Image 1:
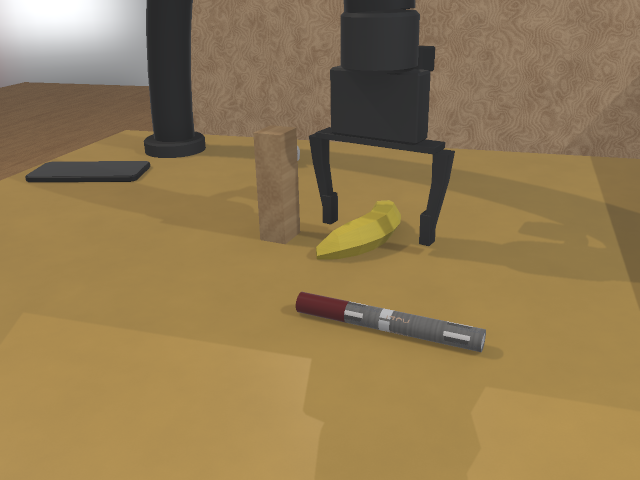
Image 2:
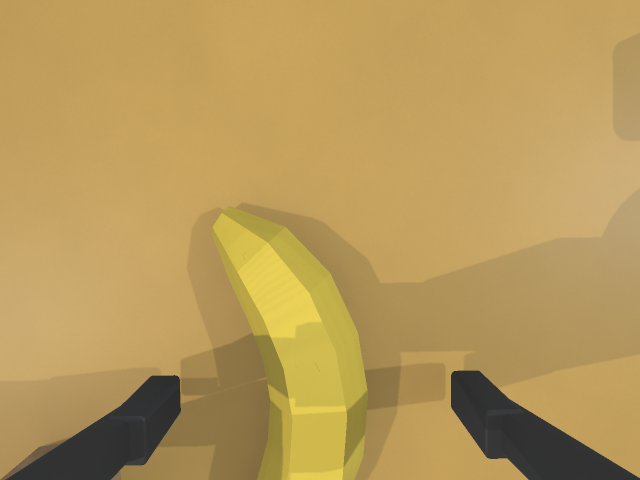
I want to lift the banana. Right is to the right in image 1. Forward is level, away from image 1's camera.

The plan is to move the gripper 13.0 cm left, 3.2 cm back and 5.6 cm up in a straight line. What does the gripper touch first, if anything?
The tall block
